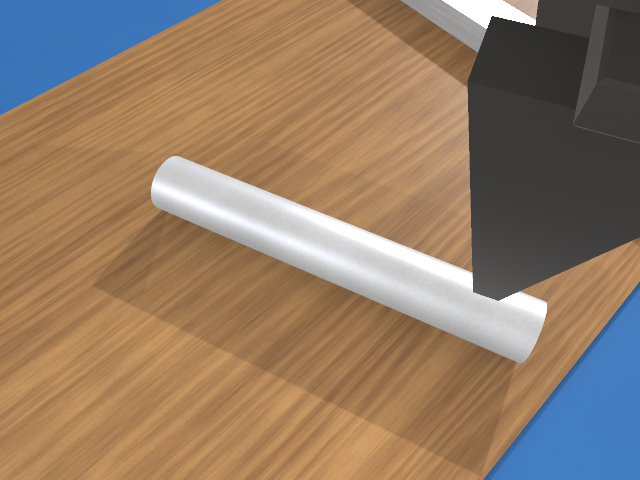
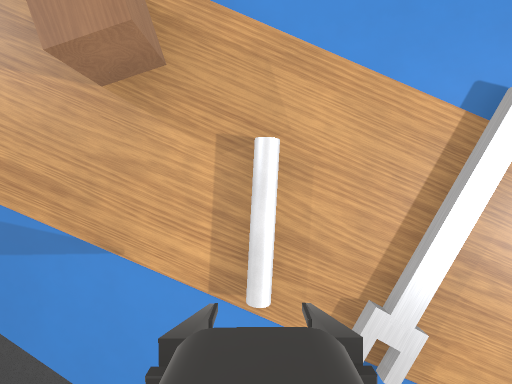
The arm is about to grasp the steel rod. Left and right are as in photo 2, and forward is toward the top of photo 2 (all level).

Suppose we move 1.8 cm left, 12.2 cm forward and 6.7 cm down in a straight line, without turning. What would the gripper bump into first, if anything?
The steel rod
